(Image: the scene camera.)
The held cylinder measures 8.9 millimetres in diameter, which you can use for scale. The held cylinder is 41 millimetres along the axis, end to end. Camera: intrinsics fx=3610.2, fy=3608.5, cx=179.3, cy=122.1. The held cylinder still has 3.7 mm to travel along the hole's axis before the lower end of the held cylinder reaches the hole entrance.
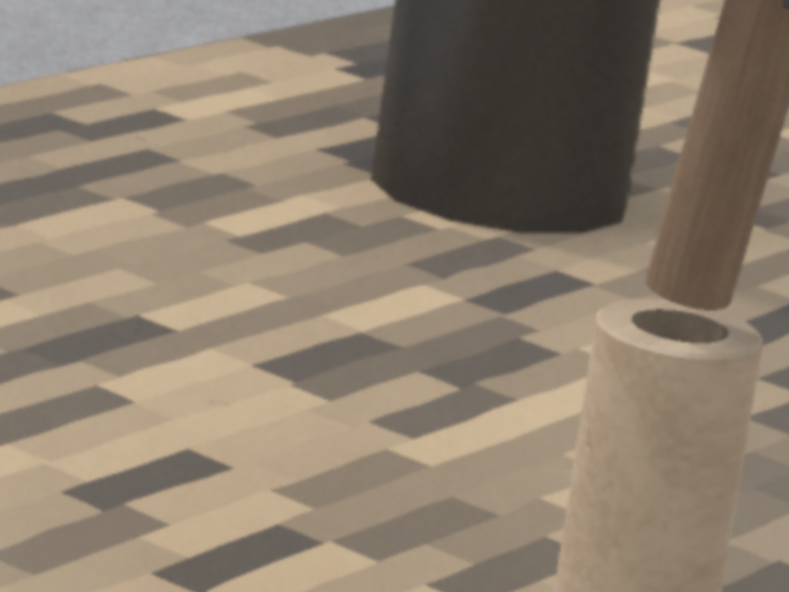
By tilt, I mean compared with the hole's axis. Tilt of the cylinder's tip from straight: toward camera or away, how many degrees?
Away, 5°
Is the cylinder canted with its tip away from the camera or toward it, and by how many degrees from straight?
Tip away from the camera, 5°
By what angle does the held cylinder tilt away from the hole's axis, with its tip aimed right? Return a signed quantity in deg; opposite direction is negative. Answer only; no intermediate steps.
-6
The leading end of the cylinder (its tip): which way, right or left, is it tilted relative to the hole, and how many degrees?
Left, 6°
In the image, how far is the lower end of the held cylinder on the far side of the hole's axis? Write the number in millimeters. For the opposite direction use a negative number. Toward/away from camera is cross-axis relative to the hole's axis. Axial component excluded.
0.7
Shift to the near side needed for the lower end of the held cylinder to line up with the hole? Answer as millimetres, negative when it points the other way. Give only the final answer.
0.7
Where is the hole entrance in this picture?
(679, 326)
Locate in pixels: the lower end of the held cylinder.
(688, 290)
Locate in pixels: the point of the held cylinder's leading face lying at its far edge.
(691, 273)
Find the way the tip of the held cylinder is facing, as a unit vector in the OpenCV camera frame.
[-0.21, 0.91, 0.37]
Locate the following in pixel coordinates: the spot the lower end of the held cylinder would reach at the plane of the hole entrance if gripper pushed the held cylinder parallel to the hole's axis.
(682, 324)
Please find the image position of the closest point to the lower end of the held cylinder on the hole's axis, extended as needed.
(685, 291)
